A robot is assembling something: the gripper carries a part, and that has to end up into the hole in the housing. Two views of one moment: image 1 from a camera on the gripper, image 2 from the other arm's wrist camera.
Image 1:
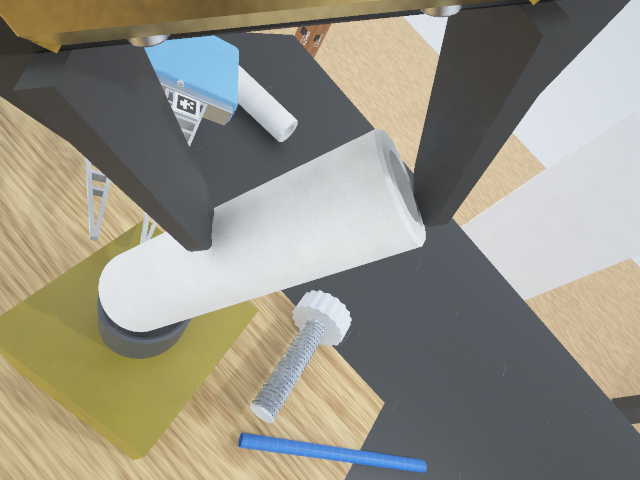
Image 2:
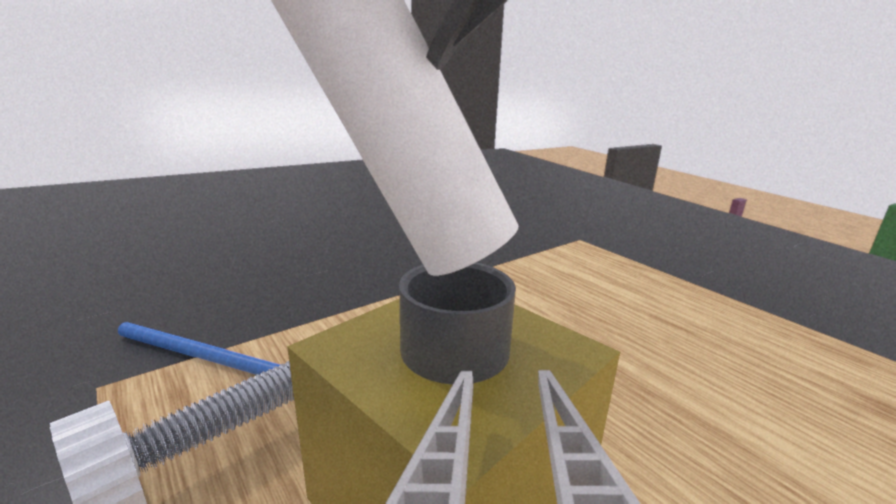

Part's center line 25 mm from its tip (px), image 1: (182,274)
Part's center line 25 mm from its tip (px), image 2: (436,182)
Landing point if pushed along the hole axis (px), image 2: (470,282)
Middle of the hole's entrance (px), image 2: (457,284)
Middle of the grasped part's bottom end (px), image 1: (141,290)
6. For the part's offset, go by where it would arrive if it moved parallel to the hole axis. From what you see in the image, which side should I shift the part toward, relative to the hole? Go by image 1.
The right
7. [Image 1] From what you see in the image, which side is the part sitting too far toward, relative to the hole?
The left
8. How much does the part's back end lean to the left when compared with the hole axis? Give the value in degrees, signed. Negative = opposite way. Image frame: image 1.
-30
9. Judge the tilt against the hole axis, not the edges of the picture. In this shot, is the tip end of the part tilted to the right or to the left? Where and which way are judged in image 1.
It's tilted to the left.
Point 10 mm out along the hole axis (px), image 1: (152,290)
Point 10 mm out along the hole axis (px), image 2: (458,257)
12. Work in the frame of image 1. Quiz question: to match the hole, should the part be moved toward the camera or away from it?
Away from it
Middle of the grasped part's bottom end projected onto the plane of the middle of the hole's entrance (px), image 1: (139,301)
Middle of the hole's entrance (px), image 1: (150,299)
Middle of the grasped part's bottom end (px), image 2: (472,247)
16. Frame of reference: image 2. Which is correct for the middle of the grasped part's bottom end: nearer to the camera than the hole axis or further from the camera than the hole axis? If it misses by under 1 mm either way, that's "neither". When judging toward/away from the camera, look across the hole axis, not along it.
Further
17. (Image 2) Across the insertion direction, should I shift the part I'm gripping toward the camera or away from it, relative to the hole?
I should shift it toward the camera.
